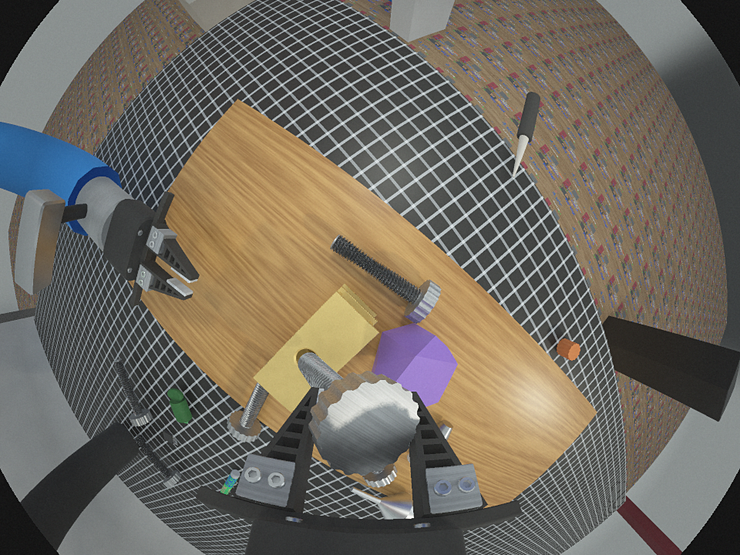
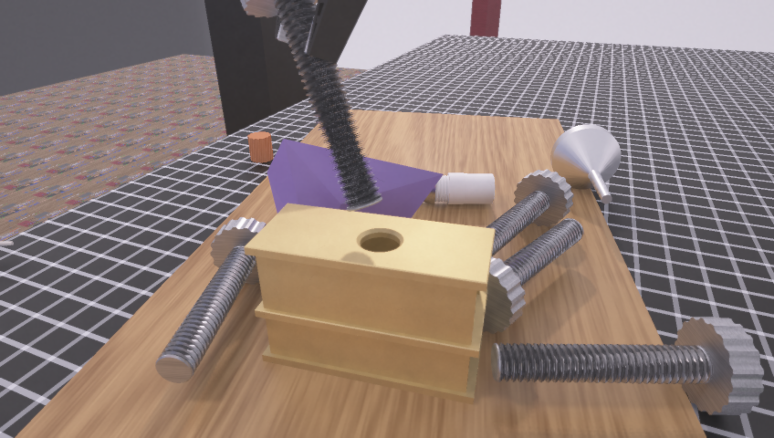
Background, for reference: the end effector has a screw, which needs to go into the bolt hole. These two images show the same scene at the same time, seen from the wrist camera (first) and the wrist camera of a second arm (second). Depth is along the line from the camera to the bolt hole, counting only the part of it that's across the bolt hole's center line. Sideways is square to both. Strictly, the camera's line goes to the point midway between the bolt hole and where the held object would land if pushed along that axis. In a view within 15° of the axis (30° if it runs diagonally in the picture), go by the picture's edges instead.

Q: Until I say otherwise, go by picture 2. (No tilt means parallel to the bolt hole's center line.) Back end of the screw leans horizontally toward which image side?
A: Left
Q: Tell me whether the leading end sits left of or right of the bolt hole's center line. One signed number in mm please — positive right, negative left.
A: -6
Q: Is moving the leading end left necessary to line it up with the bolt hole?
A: No
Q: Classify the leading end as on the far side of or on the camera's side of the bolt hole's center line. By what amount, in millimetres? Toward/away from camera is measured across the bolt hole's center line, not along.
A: Far side, 3 mm
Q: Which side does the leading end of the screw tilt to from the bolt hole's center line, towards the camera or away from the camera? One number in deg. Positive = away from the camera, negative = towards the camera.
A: -20
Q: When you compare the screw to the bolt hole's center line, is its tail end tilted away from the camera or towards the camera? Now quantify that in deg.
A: Away, 20 degrees
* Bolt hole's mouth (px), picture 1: (306, 360)
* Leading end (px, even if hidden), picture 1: (309, 363)
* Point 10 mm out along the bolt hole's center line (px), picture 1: (303, 365)
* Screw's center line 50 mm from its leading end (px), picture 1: (331, 388)
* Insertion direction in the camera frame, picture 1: [0.00, -0.07, 1.00]
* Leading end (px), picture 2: (365, 205)
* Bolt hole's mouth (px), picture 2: (380, 239)
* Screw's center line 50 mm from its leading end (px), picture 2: (323, 85)
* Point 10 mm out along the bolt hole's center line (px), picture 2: (379, 218)
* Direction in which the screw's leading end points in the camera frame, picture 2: [0.32, 0.94, 0.15]
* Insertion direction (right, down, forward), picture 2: [0.00, 0.88, 0.48]
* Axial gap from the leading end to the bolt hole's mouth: 15 mm
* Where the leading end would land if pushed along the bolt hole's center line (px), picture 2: (365, 236)
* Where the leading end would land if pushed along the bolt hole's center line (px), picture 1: (313, 355)
